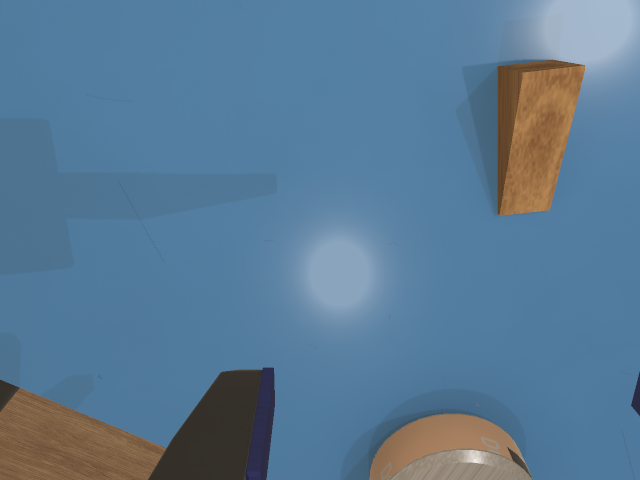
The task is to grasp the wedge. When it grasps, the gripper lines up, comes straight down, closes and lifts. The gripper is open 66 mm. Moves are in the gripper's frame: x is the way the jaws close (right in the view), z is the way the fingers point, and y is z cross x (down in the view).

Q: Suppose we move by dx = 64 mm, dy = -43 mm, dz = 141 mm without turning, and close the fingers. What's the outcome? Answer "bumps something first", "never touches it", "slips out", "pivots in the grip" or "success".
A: success

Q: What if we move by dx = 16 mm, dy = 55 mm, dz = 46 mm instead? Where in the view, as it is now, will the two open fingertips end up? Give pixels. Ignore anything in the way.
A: (344, 446) and (567, 446)

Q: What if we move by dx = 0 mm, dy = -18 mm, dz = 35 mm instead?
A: (284, 226) and (570, 227)
